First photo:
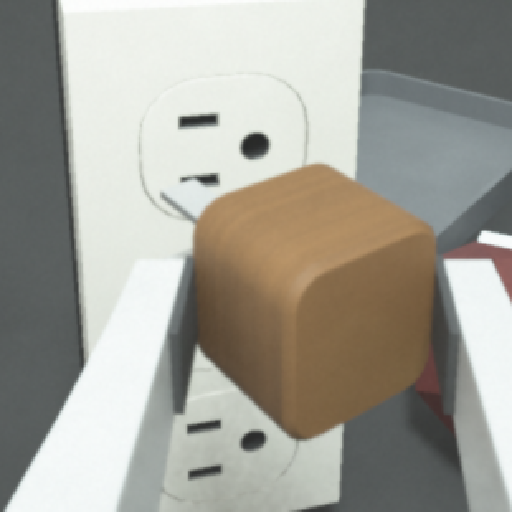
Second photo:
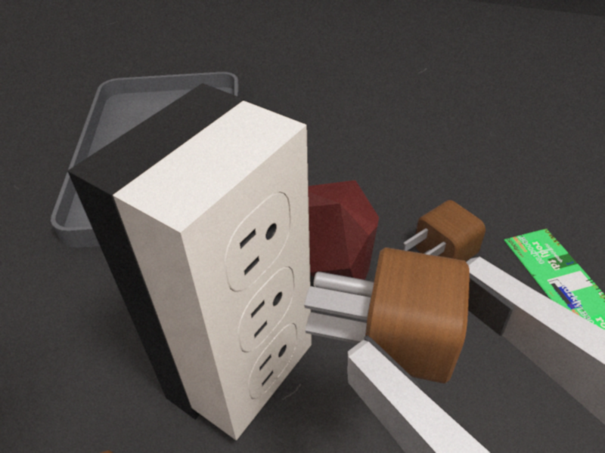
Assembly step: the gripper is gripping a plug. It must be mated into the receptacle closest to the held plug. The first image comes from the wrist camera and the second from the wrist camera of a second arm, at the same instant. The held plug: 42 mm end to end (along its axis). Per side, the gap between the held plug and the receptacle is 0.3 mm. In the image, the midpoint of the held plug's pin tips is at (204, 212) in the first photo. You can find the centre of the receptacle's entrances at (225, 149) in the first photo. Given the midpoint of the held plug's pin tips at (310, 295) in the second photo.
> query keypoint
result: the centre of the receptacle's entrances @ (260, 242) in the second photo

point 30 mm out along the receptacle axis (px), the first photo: (263, 223)
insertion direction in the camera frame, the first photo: [-0.29, -0.38, 0.88]
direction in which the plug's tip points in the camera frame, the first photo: [-0.61, -0.33, 0.72]
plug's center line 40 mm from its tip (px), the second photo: (452, 322)
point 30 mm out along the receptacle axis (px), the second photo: (340, 283)
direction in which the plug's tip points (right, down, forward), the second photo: [-0.97, -0.16, 0.18]
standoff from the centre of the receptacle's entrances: 25.7 mm
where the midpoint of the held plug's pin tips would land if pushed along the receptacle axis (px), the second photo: (241, 258)
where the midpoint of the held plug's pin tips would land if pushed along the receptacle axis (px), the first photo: (178, 148)

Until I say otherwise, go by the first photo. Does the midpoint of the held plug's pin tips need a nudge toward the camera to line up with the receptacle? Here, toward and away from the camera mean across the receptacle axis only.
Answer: no

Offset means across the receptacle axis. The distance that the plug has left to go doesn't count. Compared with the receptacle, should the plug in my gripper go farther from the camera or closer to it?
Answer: It should go farther from the camera.

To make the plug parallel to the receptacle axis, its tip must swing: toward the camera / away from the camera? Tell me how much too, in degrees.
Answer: away, 8.3°

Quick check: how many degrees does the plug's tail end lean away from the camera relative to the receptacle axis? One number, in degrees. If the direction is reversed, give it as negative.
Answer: 8.3

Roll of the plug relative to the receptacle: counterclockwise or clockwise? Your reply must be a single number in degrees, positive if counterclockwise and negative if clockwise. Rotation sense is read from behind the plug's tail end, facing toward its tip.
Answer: 1.6

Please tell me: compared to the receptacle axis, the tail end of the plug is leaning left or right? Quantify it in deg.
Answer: right, 19.4°

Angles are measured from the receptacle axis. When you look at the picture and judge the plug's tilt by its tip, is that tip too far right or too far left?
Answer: The tip is too far left.

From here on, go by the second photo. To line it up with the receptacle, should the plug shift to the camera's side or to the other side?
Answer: the other side

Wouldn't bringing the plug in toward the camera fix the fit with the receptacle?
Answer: No

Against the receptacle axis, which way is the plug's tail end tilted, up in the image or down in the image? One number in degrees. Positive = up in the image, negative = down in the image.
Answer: 17.3

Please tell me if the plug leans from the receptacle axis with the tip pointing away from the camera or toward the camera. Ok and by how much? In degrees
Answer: toward, 12.2°

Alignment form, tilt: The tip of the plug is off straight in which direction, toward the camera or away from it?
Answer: The tip is off straight by 12.2° toward the camera.

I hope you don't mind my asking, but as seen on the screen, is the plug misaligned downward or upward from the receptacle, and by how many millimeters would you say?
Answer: Downward, 6.9 mm

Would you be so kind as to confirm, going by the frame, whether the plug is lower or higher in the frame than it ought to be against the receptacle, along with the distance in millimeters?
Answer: Lower, 6.9 mm
